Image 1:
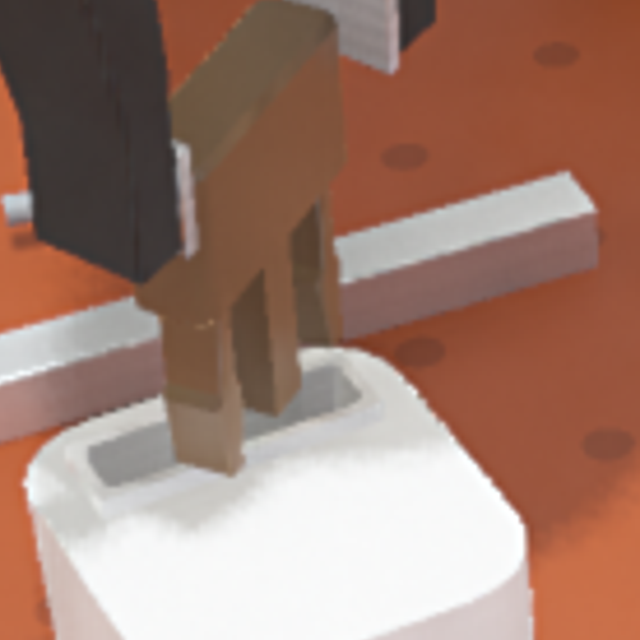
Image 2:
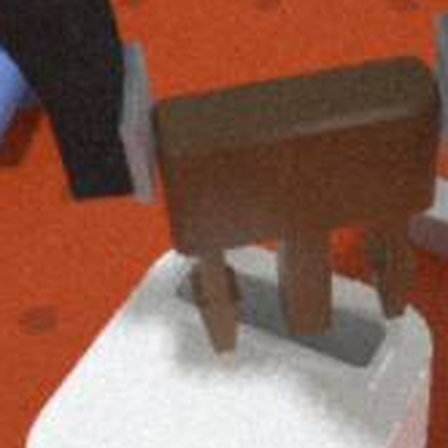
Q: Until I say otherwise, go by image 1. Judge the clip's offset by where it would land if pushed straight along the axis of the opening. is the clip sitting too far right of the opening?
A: yes

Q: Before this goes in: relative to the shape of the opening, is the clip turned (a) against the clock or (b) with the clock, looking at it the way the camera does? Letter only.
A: a

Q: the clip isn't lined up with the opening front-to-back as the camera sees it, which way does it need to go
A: forward, toward the camera

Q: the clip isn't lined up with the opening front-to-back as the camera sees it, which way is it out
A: back, away from the camera

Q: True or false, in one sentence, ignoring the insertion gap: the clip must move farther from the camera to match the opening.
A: False, it must not move farther from the camera.

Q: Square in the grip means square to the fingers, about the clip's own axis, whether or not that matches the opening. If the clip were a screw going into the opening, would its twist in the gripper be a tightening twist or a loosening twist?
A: It would be a loosening twist of 9 degrees.

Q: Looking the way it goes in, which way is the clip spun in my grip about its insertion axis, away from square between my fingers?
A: Counterclockwise

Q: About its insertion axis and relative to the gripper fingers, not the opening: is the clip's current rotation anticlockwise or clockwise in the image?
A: anticlockwise

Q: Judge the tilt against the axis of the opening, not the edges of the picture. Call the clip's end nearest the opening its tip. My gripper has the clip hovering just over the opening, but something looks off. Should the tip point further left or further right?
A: Further right.

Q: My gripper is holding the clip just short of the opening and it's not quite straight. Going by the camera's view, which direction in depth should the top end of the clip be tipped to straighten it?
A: Away from the camera

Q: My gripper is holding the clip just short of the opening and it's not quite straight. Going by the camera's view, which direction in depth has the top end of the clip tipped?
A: Toward the camera

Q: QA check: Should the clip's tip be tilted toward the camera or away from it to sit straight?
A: The tip should be tilted 2° toward the camera.
